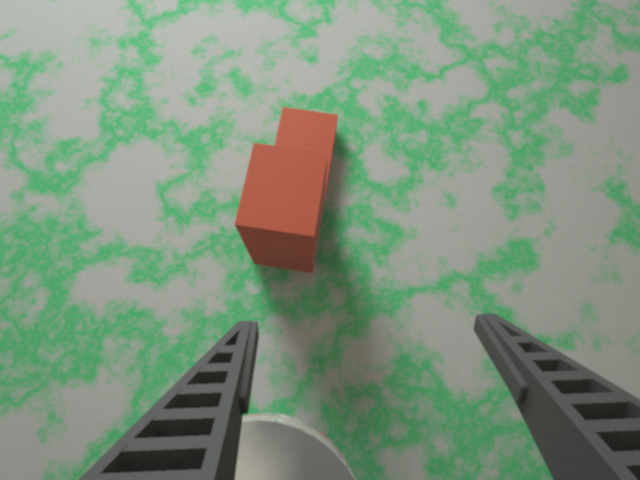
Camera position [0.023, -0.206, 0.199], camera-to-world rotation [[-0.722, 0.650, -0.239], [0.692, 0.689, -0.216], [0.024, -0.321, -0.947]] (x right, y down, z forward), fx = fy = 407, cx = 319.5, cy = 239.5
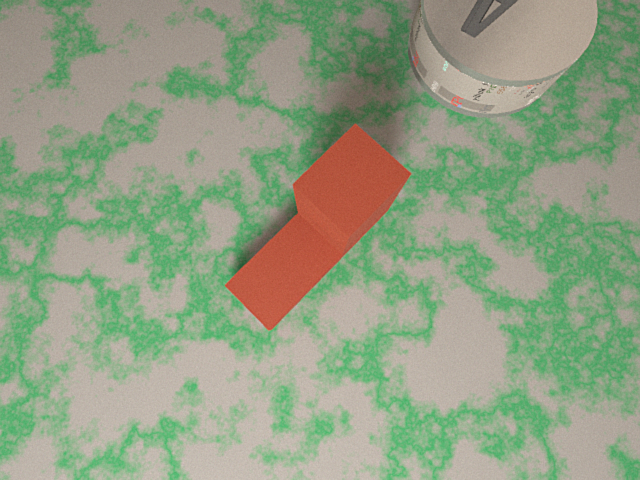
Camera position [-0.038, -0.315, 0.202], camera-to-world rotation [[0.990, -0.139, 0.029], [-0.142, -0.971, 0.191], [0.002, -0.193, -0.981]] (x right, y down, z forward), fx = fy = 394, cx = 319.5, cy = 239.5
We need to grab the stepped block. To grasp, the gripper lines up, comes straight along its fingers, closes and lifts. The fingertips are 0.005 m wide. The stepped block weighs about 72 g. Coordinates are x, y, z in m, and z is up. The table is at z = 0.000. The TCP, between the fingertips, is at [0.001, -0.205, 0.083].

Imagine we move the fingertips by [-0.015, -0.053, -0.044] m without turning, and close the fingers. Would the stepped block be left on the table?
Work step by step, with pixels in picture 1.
Open fingertips: [215, 222] and [360, 219]
Their height above the table: 0.039 m
Way in: clear.
The fingers overlap it by 0.021 m from their tips.
Width at the pads: 0.031 m
Once gripped, the pads press on it head-on.
Weight: about 72 g
Center of mass: [291, 198]
The pads can hold that.
Answer: No

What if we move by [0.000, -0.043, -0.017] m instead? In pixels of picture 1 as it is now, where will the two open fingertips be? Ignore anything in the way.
[182, 241] and [359, 236]

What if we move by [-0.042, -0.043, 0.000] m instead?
[269, 141] and [454, 138]
